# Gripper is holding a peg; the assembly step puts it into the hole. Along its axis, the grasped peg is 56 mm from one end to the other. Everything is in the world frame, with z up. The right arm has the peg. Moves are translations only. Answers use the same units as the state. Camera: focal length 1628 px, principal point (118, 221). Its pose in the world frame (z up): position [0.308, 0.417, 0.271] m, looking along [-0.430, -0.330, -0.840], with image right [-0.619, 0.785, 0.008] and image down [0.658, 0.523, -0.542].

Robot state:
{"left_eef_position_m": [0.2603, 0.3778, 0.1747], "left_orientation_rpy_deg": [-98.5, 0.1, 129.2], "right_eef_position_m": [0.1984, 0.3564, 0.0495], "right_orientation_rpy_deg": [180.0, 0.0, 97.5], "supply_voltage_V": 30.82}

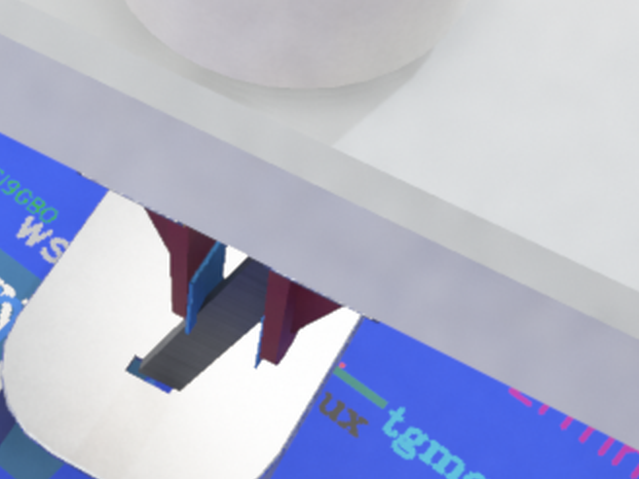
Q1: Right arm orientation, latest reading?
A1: [180.0, 0.0, 97.5]

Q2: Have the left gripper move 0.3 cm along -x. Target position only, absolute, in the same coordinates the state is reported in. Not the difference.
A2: [0.2573, 0.3778, 0.1747]
